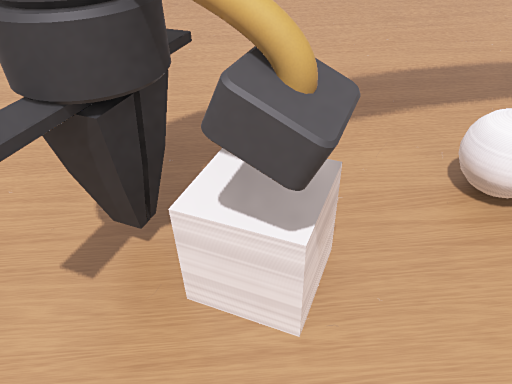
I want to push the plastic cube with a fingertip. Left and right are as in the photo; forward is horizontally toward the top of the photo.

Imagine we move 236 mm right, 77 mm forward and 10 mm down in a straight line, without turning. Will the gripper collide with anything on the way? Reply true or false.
true
